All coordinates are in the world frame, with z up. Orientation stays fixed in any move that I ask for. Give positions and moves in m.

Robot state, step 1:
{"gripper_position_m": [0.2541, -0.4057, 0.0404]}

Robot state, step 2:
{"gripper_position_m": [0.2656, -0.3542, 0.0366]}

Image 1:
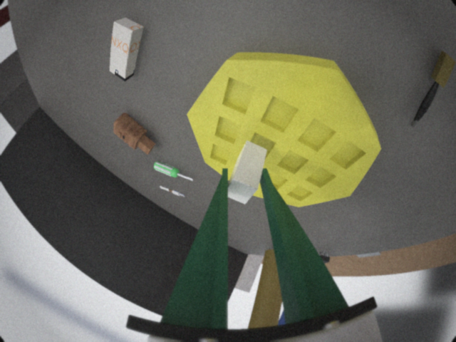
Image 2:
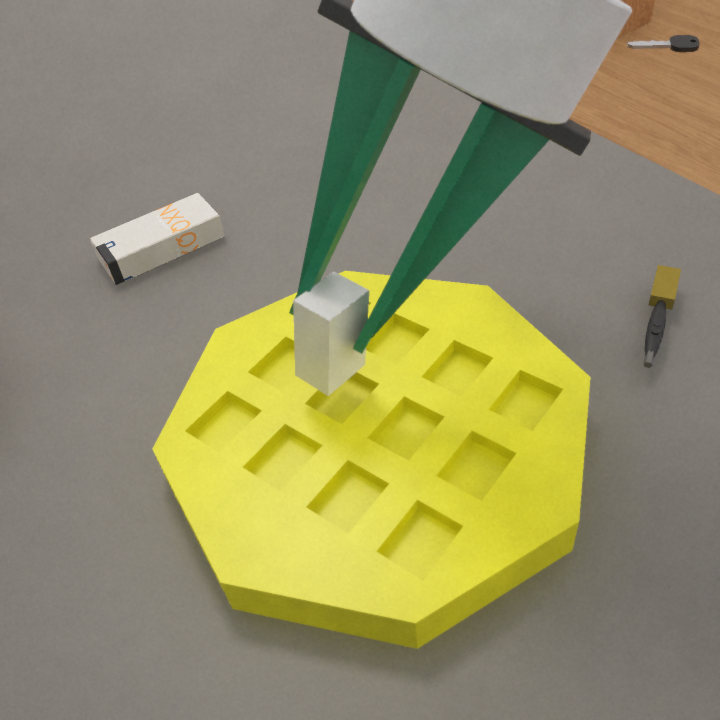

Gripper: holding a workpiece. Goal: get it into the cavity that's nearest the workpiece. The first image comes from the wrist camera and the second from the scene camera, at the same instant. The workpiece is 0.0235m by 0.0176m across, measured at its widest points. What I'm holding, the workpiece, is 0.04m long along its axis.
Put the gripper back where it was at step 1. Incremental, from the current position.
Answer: [-0.0115, -0.0515, 0.0038]
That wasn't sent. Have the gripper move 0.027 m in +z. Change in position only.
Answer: [0.0000, 0.0000, 0.0270]
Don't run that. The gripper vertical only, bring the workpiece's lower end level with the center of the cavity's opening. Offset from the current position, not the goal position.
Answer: [0.0000, 0.0000, -0.0120]
